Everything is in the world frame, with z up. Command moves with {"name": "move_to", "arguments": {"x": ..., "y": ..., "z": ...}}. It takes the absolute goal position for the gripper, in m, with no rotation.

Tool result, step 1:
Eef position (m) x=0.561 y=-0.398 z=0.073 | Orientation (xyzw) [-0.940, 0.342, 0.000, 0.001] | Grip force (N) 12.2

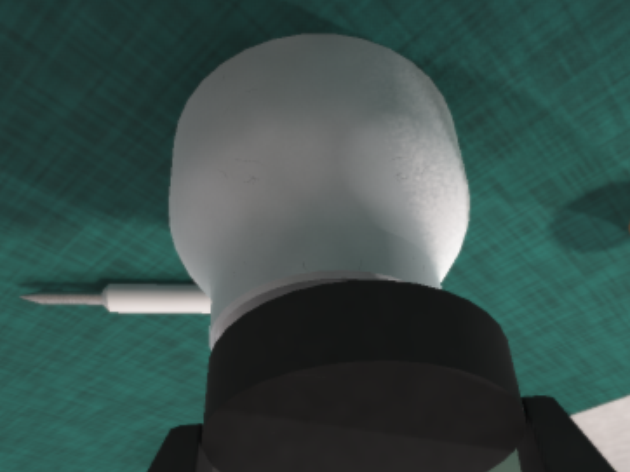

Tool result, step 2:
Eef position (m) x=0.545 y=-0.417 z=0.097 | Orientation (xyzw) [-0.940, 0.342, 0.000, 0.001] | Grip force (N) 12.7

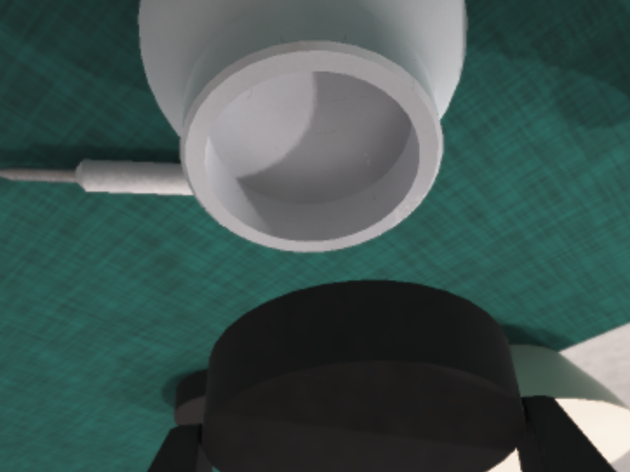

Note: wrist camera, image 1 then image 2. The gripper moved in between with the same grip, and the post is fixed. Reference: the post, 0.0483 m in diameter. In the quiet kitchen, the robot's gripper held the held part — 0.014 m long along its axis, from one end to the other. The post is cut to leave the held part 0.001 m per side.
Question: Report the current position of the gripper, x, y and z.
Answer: x=0.545 y=-0.417 z=0.097
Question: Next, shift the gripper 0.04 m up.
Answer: {"name": "move_to", "arguments": {"x": 0.545, "y": -0.417, "z": 0.137}}
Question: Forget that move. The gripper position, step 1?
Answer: x=0.561 y=-0.398 z=0.073
